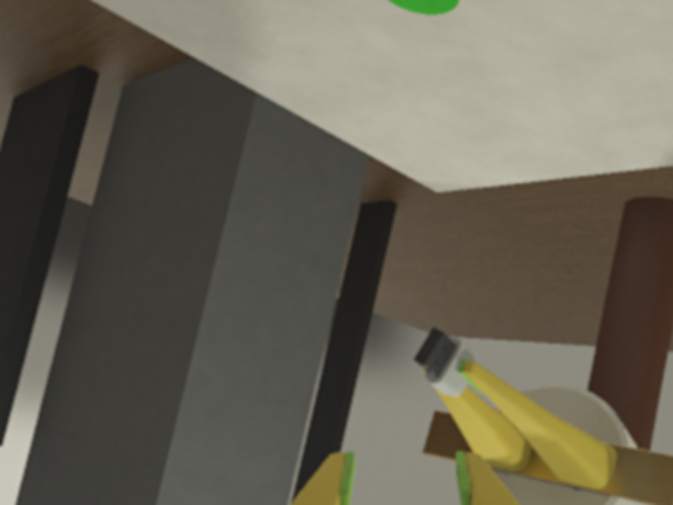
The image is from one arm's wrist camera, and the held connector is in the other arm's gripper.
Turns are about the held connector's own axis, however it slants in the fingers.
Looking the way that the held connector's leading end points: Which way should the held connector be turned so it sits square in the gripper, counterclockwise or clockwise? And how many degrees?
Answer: 16 degrees clockwise

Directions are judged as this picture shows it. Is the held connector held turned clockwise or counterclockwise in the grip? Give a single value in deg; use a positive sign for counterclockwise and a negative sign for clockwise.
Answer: -16

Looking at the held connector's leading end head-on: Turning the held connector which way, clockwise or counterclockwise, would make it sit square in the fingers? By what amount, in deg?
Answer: 16 degrees counterclockwise

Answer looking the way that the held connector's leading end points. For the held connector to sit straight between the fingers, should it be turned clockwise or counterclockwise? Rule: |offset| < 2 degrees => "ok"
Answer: clockwise
